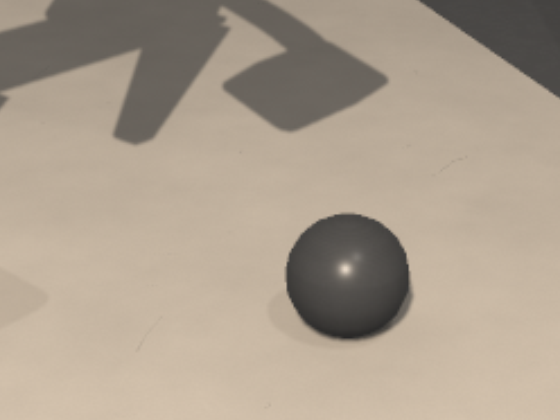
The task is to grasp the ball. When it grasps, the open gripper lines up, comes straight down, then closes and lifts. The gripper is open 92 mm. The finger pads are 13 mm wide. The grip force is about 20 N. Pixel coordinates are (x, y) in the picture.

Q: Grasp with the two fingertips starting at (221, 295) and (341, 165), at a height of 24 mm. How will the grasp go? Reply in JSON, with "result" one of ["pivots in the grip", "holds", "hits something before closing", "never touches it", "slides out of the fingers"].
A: {"result": "never touches it"}
